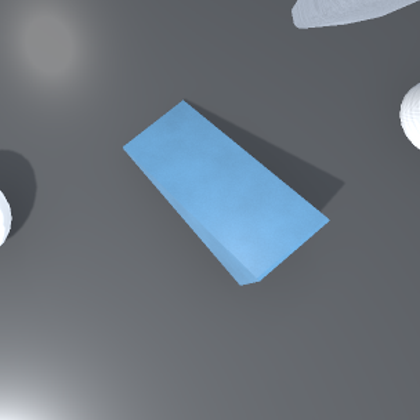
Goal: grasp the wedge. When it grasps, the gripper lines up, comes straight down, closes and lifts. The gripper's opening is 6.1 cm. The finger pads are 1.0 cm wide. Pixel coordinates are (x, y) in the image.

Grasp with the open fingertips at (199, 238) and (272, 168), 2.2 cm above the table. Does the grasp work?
Yes.
